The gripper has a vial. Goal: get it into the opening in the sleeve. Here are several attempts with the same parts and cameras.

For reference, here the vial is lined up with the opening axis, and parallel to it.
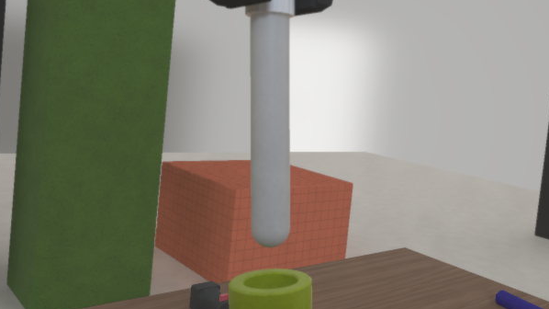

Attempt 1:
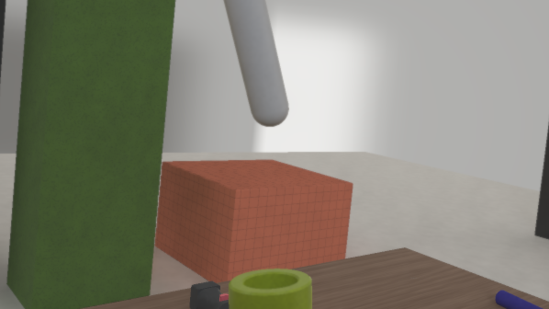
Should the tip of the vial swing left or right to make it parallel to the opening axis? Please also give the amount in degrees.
left, 12°

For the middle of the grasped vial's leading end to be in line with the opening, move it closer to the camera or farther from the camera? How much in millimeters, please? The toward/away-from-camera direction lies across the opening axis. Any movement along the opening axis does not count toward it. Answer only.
closer, 3 mm

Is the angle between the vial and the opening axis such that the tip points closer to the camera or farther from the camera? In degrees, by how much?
farther, 15°
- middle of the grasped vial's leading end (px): (274, 125)
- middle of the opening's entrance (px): (270, 279)

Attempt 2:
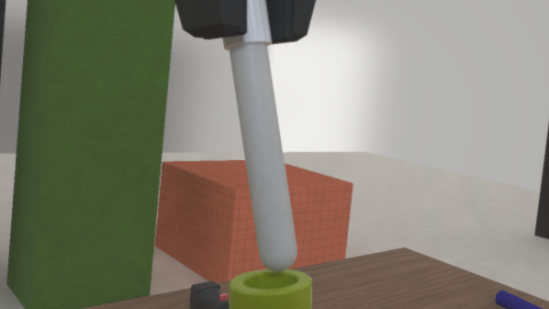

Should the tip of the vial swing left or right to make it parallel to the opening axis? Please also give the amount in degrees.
left, 8°

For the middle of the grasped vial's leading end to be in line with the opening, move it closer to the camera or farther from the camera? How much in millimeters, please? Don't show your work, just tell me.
closer, 1 mm

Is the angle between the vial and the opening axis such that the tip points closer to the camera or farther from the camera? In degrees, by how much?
closer, 3°
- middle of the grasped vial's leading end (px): (280, 270)
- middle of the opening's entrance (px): (270, 279)

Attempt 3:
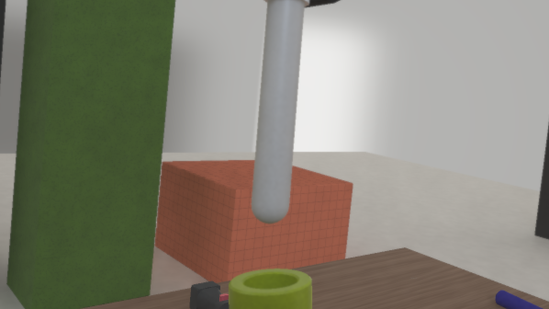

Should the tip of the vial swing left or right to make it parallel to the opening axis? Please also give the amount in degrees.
right, 5°

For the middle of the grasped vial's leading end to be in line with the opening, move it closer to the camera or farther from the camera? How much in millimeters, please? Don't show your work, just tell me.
closer, 3 mm

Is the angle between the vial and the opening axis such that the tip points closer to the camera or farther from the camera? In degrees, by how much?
closer, 3°
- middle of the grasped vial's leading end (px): (268, 223)
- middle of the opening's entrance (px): (270, 279)

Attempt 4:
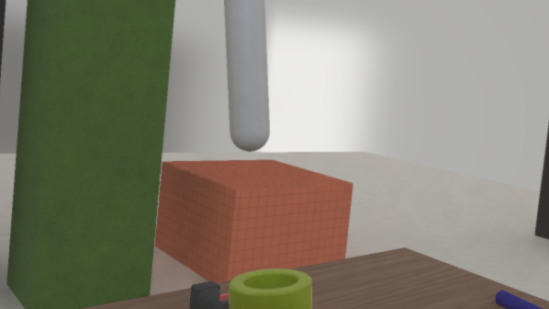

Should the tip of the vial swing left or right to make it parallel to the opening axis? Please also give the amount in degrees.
left, 2°

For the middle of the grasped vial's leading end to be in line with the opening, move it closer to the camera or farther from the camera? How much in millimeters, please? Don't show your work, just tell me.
farther, 2 mm

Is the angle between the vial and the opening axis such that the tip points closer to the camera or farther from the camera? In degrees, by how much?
farther, 1°
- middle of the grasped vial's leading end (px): (250, 151)
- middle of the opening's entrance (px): (270, 279)

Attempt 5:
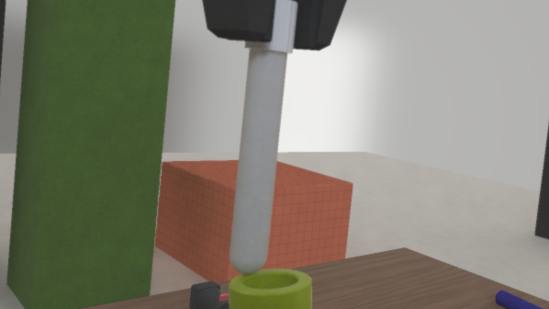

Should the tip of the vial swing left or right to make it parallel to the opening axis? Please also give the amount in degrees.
right, 6°

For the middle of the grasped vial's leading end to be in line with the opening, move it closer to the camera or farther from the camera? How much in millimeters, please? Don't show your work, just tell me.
closer, 6 mm

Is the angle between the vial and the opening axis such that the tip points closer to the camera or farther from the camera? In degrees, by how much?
farther, 4°
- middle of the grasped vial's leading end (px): (246, 272)
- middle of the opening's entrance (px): (270, 279)

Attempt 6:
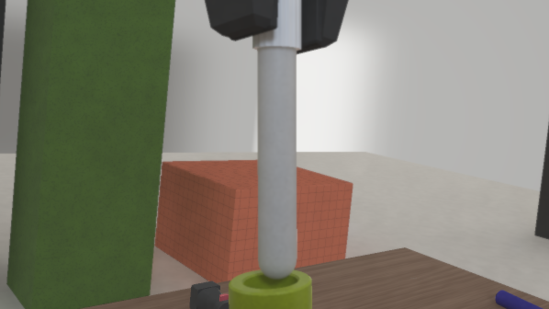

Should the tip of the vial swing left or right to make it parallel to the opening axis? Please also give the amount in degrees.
0°

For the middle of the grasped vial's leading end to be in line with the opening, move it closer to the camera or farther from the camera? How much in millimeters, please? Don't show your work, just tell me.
0 mm

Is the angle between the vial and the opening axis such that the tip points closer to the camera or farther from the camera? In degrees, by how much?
0°
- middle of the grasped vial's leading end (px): (277, 278)
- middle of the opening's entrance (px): (270, 279)

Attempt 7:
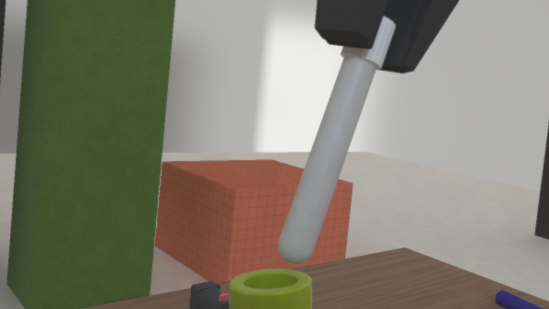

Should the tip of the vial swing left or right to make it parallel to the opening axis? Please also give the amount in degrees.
right, 20°

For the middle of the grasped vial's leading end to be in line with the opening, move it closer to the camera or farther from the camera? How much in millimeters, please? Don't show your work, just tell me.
closer, 6 mm

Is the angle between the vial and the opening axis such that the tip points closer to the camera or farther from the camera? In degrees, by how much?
closer, 6°
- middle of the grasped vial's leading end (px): (290, 262)
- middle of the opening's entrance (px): (270, 279)
